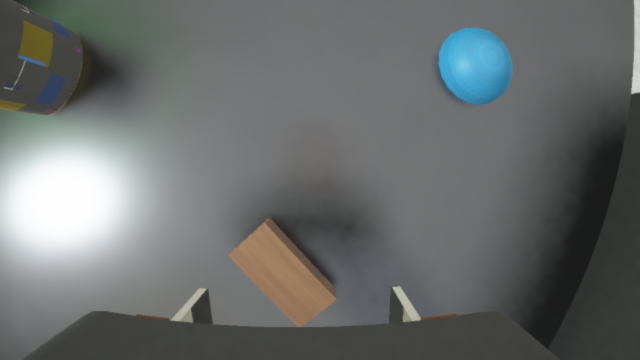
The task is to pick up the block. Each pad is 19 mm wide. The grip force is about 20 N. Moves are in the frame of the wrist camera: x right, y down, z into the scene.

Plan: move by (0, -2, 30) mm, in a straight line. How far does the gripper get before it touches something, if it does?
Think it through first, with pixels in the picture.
Path of the gripper's tip: (298, 308) to (301, 285)
Height above the table: 65 mm to 35 mm
Nothing is in the way.
Answer: All the way

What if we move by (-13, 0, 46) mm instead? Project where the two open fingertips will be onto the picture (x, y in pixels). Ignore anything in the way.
(213, 278) and (352, 278)

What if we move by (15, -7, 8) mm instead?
(243, 290) and (416, 285)

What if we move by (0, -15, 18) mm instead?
(219, 268) and (384, 266)
